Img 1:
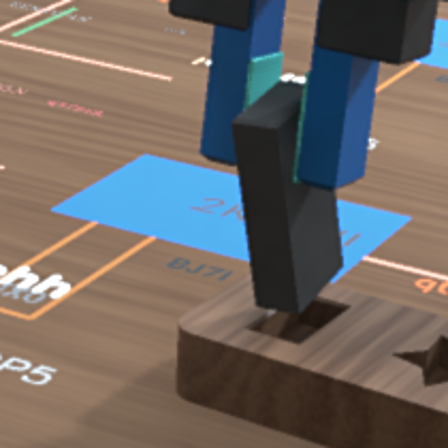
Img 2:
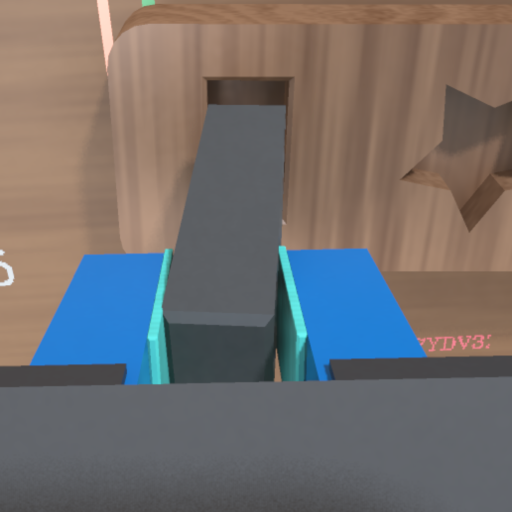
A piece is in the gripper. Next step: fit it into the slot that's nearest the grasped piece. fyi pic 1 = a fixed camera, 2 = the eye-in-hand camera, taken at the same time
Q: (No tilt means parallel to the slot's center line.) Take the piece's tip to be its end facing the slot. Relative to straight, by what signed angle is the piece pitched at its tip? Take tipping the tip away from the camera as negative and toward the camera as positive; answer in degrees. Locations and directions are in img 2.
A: +9°
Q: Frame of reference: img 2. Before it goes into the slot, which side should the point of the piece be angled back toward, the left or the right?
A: It should be angled back toward the left.
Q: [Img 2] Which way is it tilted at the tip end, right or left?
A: right
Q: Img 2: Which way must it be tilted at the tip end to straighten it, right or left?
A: left
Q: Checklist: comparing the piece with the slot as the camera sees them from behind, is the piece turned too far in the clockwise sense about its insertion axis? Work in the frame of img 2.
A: No
